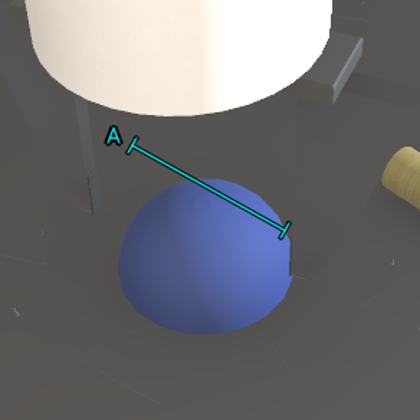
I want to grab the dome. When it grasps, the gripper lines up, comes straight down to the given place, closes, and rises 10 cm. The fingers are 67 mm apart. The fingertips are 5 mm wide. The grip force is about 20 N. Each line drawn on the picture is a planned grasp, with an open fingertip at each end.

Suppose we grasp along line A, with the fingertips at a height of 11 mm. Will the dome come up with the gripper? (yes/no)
no
